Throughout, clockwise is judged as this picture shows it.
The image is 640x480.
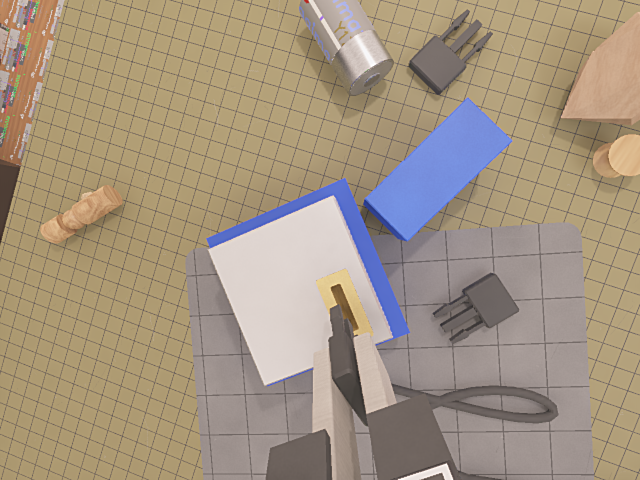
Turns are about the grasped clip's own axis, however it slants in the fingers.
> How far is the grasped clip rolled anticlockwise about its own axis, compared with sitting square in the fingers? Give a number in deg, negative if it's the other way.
5

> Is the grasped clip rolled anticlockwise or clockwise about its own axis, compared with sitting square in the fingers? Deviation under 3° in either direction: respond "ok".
Anticlockwise
